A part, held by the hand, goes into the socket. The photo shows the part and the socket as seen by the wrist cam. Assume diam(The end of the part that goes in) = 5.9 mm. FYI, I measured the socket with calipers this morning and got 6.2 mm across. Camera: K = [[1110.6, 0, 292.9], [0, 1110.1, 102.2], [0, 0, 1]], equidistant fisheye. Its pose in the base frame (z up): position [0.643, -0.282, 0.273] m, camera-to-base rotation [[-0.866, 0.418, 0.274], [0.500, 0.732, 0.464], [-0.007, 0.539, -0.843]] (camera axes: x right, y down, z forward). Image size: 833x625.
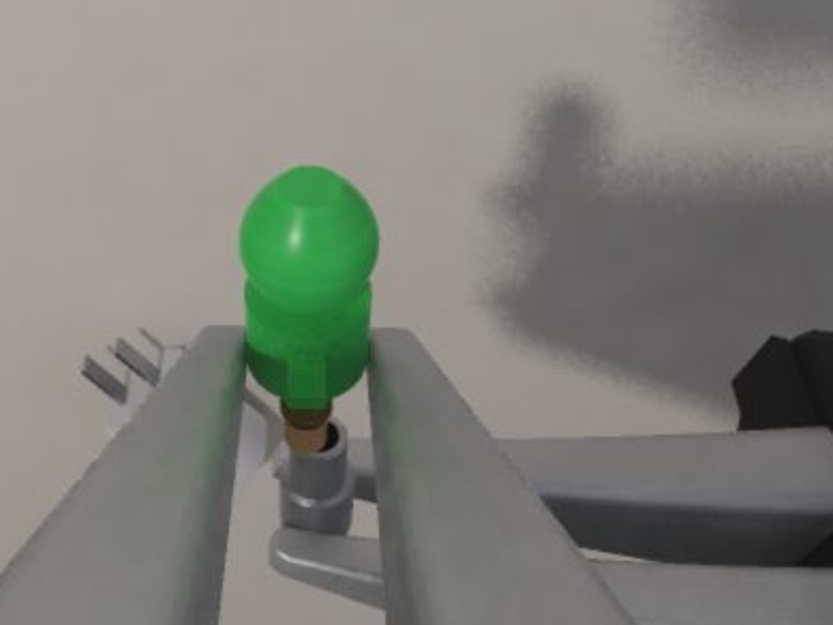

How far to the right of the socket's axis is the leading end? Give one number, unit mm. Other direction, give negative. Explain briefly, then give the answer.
Leading end at (305, 438), socket at (318, 435)
Gap along the axis ≈ 4.3 mm
Pushed straight in, it lands at (305, 455)
Its miss has a component of 12.8 px to the left
Scale that way ≈ 6.89 px/mm
Offset = 12.8 / 6.89 = 1.9 mm
So: -1.9
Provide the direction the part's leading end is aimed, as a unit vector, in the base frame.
[0.50, 0.86, -0.07]
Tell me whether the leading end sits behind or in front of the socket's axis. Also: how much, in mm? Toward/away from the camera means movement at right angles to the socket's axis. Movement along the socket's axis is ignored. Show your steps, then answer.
Leading end at (305, 438), socket at (318, 435)
Gap along the axis ≈ 4.3 mm
Pushed straight in, it lands at (305, 455)
Its miss has a component of 20.6 px toward the viewer
Scale that way ≈ 5.51 px/mm
Offset = 20.6 / 5.51 = 3.7 mm
So: in front, 3.7 mm
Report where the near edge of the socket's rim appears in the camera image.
(318, 452)
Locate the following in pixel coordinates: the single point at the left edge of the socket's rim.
(297, 435)
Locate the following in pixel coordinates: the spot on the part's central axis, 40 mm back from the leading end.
(309, 234)
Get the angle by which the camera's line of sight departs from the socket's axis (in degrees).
36°
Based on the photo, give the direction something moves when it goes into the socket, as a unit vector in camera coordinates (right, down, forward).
[0.00, 0.80, 0.60]
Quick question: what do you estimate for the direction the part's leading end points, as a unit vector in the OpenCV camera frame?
[0.00, 0.80, 0.60]
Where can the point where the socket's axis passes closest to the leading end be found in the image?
(319, 418)
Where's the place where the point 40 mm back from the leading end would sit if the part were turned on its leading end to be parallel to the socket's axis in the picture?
(309, 234)
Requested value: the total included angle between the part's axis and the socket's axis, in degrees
0°
